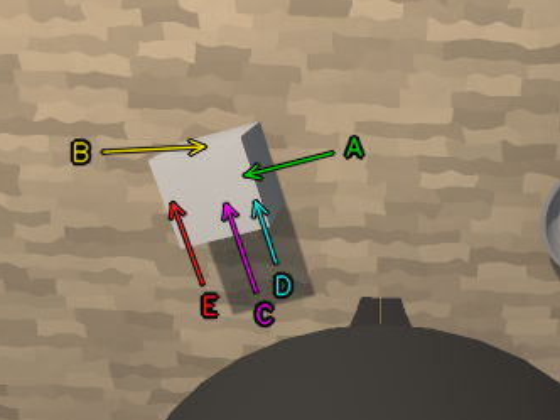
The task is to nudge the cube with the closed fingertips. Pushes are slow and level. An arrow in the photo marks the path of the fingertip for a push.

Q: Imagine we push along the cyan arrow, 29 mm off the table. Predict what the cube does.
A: It slides, and turns counterclockwise by about 15° (seen from above).
